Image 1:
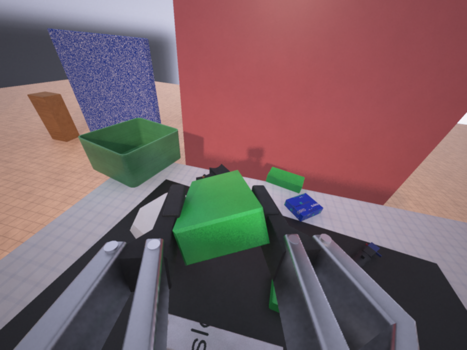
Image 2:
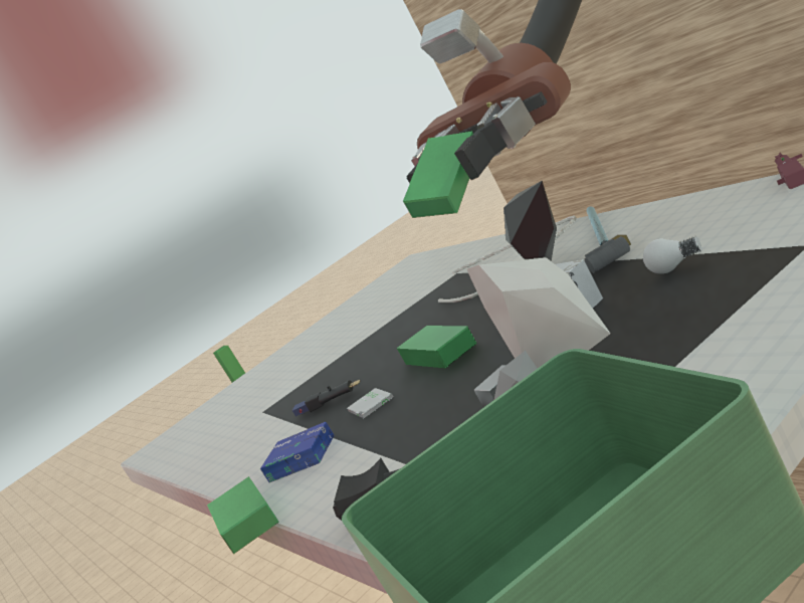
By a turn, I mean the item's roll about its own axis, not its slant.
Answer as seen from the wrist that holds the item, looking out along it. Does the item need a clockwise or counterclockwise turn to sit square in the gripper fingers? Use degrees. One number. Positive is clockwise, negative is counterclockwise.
+16
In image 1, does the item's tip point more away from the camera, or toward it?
Away
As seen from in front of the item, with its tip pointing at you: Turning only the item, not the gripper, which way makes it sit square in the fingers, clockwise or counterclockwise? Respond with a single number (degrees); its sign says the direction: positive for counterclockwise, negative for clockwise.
+16
